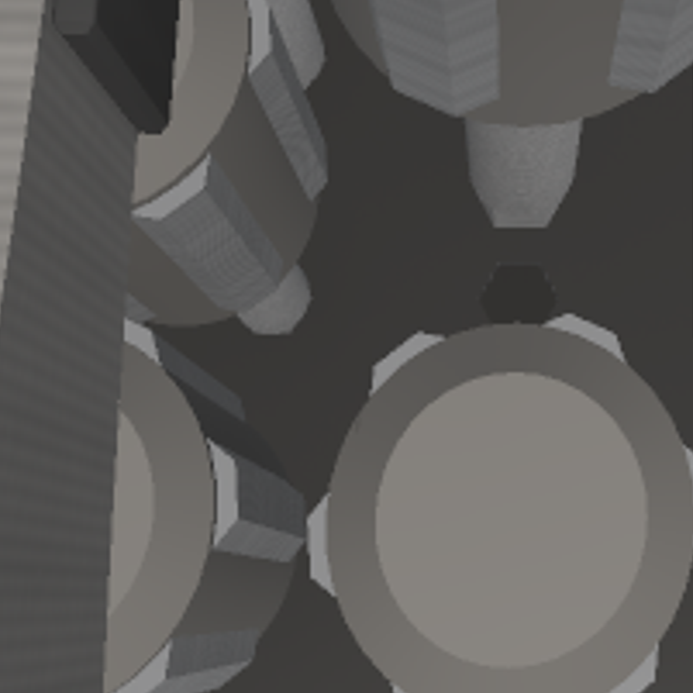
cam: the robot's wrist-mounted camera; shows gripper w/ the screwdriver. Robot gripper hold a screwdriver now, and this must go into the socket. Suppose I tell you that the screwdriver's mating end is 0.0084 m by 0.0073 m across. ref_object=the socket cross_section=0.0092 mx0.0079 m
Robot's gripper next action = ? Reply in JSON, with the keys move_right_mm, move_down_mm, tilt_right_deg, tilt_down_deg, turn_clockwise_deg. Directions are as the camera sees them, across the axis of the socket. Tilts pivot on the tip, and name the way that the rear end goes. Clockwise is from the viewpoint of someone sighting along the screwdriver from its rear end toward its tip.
{"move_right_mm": 0.0, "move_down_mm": 0.0, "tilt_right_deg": 0, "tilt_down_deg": 0, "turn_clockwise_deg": 0}

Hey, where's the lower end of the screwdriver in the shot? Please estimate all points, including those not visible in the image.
(521, 182)

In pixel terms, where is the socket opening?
(518, 298)

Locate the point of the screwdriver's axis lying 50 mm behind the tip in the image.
(524, 59)

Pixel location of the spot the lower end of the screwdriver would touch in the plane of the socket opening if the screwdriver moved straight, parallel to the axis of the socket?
(518, 298)

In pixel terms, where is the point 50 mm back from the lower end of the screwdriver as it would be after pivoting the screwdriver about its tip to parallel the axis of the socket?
(524, 61)

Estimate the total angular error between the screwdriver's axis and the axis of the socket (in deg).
0 deg
